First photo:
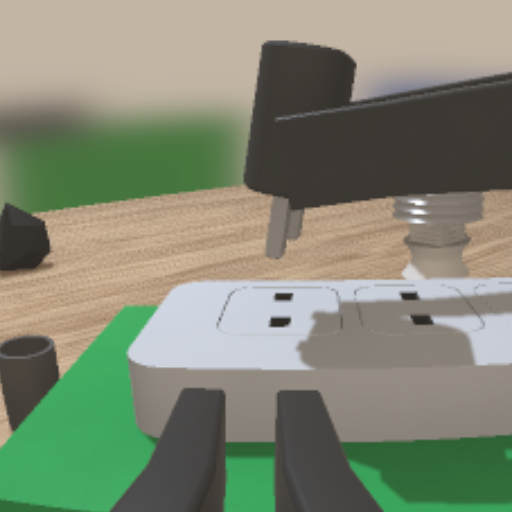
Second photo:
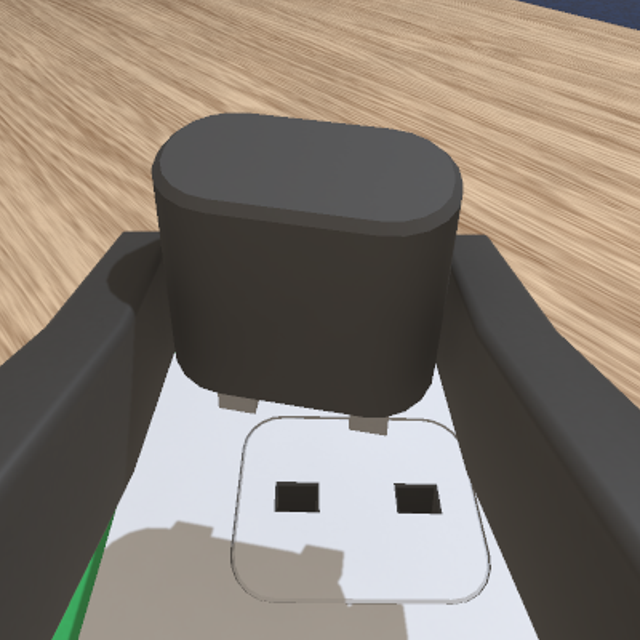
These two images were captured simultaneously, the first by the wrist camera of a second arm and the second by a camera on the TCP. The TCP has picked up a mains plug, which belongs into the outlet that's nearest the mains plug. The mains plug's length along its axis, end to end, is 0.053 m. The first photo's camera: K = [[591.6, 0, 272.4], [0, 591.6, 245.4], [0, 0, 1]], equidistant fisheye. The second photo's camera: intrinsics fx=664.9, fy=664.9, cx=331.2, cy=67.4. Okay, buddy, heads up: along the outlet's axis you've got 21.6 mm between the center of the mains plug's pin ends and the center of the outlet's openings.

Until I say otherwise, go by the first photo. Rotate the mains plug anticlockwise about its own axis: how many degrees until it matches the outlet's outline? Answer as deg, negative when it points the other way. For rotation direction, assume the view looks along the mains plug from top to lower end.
10
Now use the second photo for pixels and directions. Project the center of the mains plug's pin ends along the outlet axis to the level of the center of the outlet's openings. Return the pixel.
(299, 504)
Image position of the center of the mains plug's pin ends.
(303, 412)
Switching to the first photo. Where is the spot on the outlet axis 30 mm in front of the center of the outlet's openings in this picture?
(279, 209)
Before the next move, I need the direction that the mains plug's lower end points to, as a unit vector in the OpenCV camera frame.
[-0.14, 0.96, 0.26]
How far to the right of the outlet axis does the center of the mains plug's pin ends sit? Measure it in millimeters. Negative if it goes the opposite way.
1
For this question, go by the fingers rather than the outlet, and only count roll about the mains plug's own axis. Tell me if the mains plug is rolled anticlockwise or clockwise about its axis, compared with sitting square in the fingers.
Clockwise
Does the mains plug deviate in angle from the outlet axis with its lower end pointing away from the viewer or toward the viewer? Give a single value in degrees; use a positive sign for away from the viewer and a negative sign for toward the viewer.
2
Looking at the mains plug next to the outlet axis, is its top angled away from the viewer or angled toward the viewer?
Toward
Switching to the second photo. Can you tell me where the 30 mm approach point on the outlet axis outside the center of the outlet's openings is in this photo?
(368, 368)
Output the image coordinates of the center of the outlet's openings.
(357, 497)
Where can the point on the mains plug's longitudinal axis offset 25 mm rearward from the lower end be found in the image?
(305, 310)
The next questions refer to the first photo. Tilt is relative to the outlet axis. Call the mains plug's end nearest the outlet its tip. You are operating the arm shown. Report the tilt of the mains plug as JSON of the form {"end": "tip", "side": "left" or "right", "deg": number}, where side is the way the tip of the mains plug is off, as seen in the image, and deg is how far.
{"end": "tip", "side": "left", "deg": 9}
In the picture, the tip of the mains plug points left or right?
left
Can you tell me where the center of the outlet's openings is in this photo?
(281, 308)
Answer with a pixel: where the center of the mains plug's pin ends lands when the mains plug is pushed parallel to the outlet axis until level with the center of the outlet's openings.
(285, 320)
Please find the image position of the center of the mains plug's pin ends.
(283, 246)
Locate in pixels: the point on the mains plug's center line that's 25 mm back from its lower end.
(297, 155)
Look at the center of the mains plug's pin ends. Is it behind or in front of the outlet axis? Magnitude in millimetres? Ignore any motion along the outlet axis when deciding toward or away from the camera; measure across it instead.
11 mm in front
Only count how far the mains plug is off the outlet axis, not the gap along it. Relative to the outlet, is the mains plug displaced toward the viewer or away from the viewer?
Toward the viewer
